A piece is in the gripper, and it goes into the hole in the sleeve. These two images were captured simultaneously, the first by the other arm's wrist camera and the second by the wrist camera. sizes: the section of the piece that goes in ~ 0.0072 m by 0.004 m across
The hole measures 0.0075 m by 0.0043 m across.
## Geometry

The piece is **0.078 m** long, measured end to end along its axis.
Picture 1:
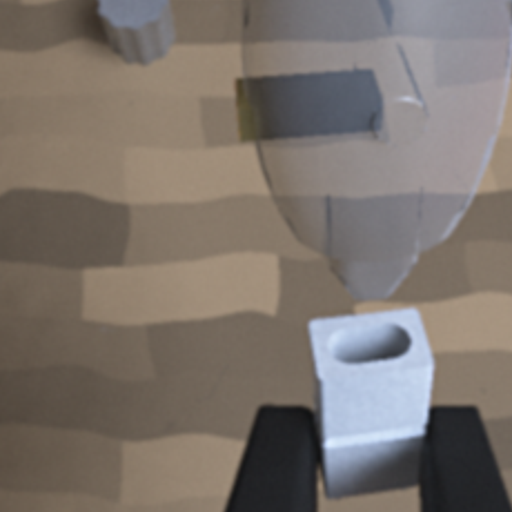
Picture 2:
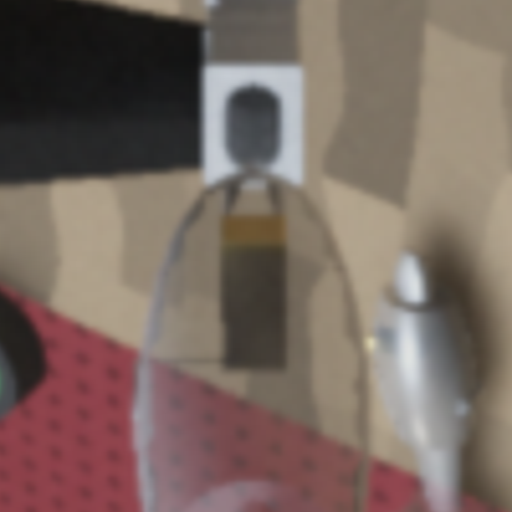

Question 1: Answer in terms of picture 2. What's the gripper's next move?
It's lined up and straight, so push it straight in.

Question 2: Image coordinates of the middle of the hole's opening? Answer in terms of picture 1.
(370, 343)

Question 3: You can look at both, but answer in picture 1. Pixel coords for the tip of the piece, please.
(371, 291)

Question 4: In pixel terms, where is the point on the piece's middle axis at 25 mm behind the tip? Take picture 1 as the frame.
(380, 31)

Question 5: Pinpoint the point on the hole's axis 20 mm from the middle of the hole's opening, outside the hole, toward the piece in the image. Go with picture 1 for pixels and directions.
(375, 172)

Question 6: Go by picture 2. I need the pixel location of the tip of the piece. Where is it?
(253, 180)

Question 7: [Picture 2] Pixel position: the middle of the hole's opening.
(253, 127)

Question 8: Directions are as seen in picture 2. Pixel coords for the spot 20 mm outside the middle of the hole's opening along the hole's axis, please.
(253, 293)

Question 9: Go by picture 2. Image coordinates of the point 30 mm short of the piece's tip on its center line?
(254, 473)

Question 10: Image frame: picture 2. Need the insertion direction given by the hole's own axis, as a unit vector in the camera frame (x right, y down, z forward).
[-0.03, -0.45, 0.89]

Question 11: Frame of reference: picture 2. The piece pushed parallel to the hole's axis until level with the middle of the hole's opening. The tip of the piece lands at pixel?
(253, 127)

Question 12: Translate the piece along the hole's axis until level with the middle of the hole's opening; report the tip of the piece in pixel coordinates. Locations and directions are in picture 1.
(370, 343)
